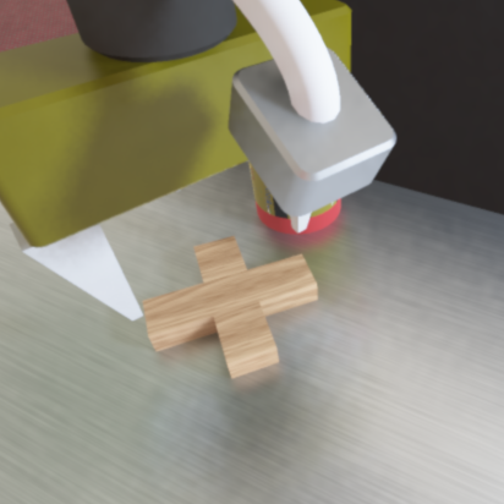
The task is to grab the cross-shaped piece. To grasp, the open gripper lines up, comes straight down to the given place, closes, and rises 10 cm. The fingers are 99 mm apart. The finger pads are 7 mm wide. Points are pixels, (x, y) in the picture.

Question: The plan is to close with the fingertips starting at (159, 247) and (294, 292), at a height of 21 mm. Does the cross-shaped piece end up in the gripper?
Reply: No
